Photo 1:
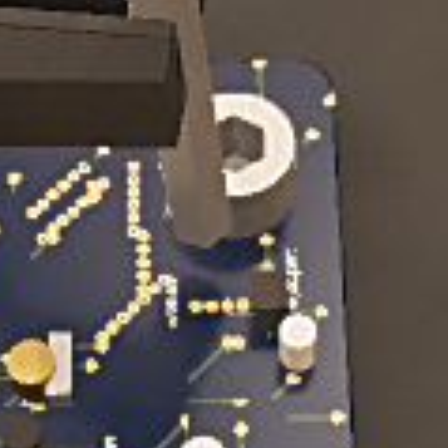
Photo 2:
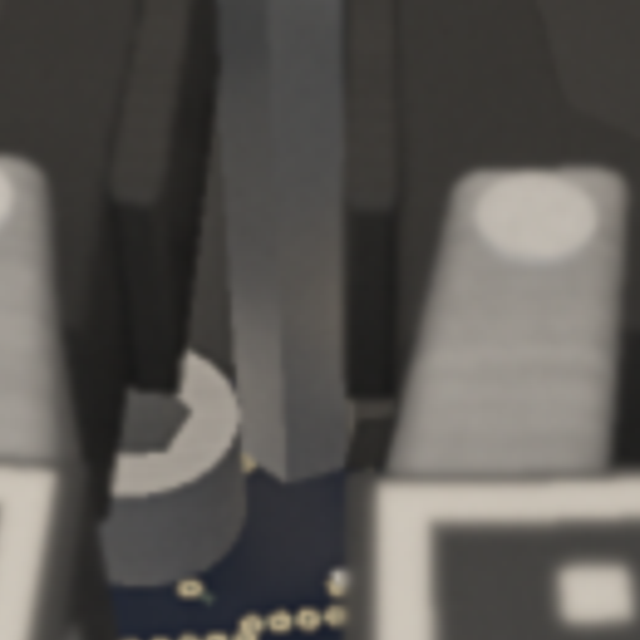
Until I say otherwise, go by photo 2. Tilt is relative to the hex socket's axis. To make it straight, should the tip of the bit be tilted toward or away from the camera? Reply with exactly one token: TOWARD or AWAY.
TOWARD
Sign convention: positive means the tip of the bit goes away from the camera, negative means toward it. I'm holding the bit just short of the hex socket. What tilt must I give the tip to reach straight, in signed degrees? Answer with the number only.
-3
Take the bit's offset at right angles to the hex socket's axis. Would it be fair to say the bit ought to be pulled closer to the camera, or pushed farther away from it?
pushed
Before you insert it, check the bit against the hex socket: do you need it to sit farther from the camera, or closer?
Farther
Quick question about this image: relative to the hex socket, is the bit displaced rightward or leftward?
It's displaced rightward.
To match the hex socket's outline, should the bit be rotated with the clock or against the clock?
with
